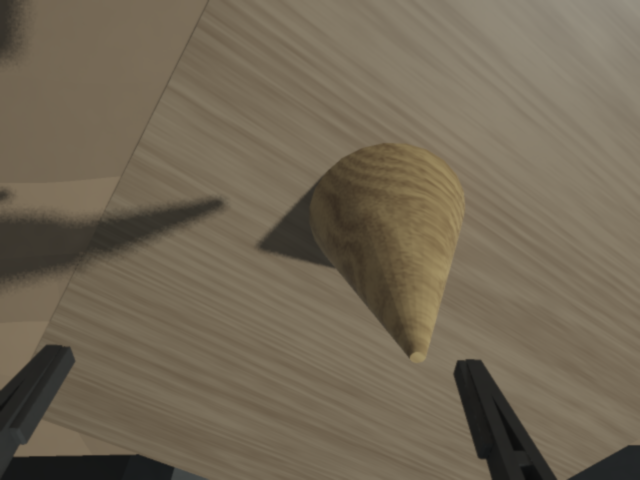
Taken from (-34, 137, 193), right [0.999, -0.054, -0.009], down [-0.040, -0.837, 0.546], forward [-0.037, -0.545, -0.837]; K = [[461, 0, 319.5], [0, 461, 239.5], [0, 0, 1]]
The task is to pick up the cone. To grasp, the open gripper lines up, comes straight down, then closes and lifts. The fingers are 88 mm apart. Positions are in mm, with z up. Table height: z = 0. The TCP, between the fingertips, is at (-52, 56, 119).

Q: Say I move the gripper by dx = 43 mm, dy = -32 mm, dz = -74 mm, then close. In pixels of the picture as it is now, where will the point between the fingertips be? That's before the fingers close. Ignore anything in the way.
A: (401, 269)

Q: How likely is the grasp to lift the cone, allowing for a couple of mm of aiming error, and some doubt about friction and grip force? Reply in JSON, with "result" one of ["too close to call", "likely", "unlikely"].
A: {"result": "likely"}

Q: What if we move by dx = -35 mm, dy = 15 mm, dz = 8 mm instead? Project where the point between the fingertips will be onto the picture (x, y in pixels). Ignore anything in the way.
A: (82, 341)

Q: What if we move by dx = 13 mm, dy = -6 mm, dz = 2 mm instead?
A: (324, 383)
